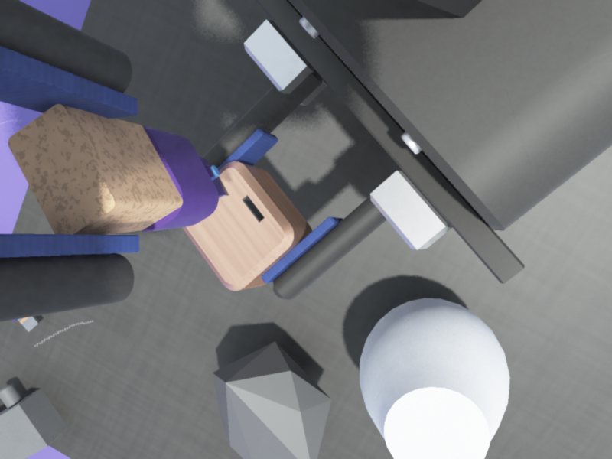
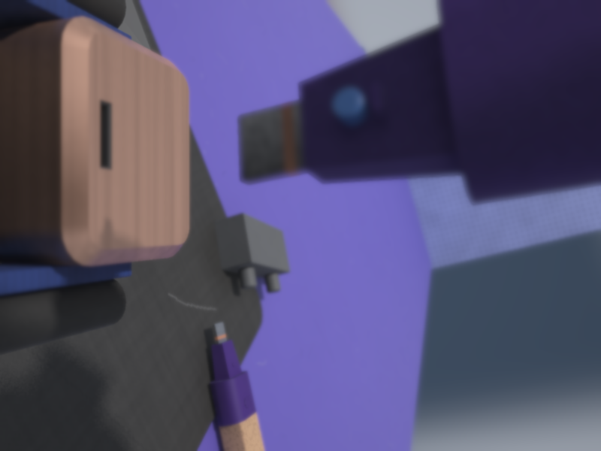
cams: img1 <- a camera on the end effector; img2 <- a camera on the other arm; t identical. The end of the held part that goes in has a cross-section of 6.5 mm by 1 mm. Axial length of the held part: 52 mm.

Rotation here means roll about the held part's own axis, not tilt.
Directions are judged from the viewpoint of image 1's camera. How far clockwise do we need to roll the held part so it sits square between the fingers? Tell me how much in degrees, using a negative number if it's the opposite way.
28
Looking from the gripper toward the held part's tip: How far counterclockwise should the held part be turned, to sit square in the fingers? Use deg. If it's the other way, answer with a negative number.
-28
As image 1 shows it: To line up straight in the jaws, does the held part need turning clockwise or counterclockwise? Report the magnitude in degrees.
Clockwise, 28°
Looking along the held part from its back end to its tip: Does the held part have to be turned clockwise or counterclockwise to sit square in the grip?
Clockwise
